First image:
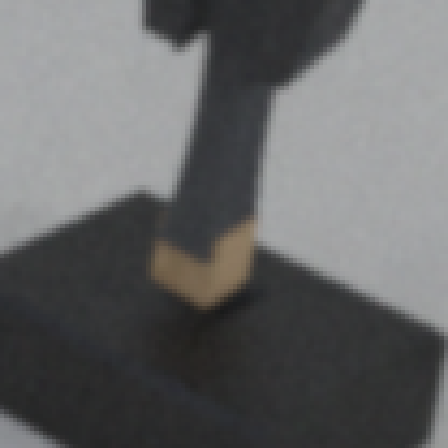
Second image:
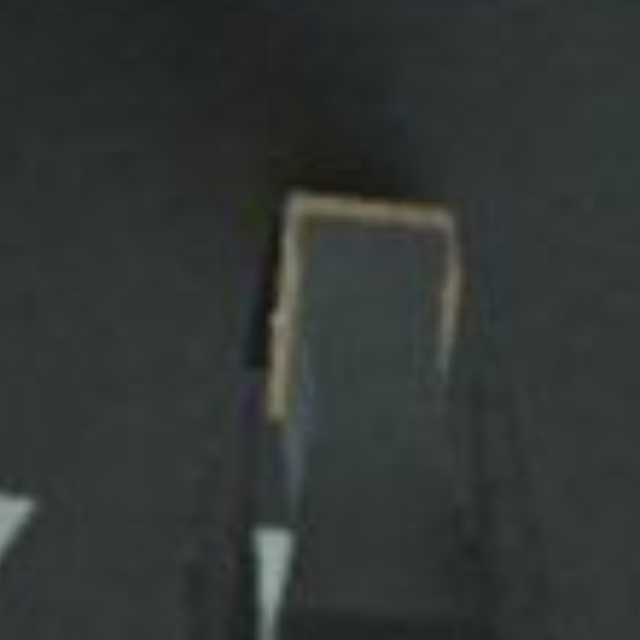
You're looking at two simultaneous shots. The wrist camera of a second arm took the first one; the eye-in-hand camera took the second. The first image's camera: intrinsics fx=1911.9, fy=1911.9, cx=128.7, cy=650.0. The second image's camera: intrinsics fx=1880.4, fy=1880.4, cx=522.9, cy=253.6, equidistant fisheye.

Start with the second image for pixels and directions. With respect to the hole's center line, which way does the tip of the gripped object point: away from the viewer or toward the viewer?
away
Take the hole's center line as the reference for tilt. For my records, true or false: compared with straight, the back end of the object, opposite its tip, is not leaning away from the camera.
True
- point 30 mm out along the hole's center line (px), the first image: [232, 85]
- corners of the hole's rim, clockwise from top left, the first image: [158, 291], [208, 265], [266, 294], [216, 321]
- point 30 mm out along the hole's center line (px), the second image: [418, 564]
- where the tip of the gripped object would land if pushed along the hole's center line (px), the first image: [195, 301]
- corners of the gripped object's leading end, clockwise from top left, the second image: [294, 195], [445, 212], [426, 349], [279, 334]
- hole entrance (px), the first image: [212, 292]
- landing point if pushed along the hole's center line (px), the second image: [354, 253]
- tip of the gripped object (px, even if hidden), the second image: [361, 274]
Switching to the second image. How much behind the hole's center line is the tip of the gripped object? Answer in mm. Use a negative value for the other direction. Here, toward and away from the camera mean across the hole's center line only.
-3.1
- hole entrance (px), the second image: [342, 304]
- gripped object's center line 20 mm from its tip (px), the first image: [225, 150]
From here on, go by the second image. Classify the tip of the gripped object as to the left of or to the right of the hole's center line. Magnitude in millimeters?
right, 1.6 mm
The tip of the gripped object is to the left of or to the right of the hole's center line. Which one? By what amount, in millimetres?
right, 1.6 mm
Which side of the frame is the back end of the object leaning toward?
Left
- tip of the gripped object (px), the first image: [197, 280]
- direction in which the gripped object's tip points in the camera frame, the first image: [-0.15, 0.70, 0.70]
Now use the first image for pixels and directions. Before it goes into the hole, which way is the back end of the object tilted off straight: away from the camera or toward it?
The back end is tilted 4° toward the camera.
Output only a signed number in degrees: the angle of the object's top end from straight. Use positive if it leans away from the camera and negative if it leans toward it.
-4
